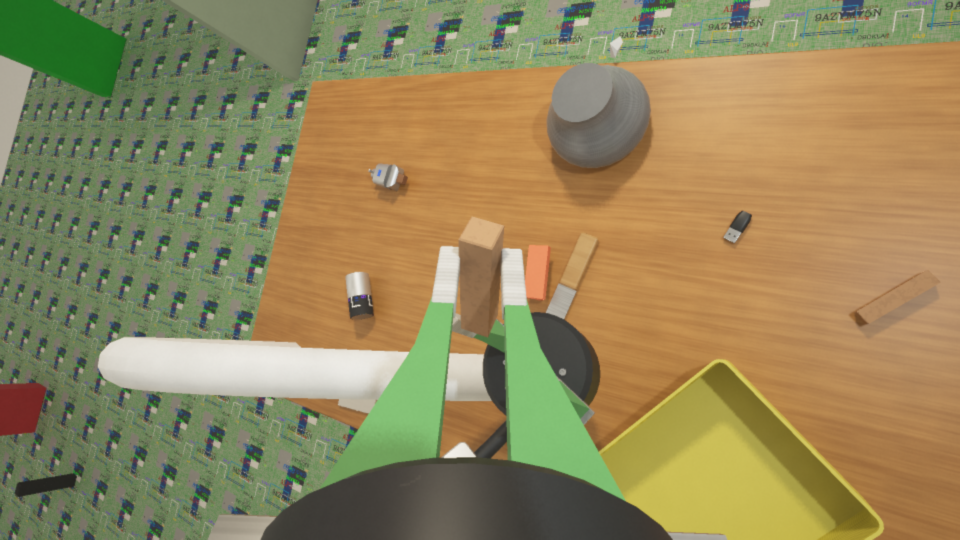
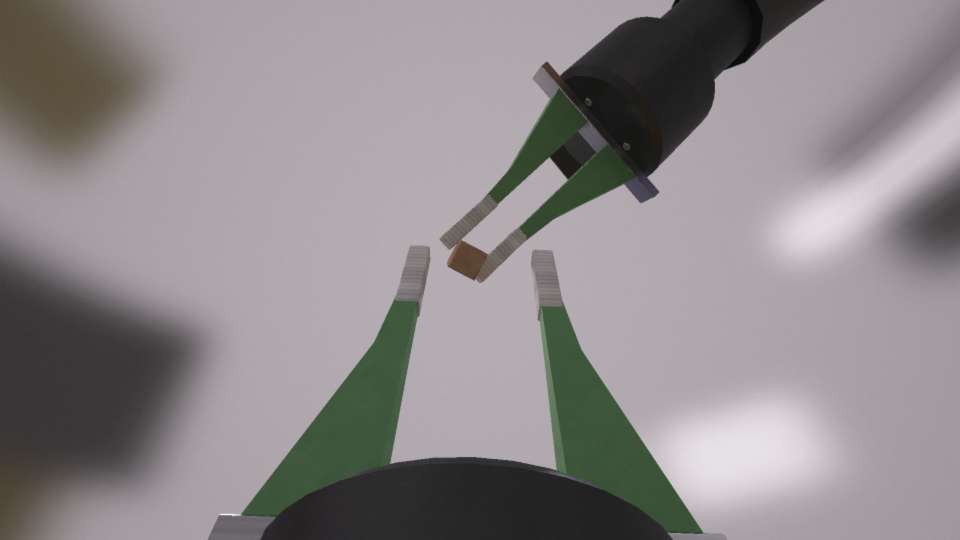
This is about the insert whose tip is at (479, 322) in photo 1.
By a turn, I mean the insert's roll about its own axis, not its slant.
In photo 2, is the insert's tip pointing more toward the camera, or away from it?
Toward

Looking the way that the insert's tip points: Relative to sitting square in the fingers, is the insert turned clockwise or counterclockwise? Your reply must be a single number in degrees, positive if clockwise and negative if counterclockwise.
+20

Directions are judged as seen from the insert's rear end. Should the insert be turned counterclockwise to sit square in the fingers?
Yes
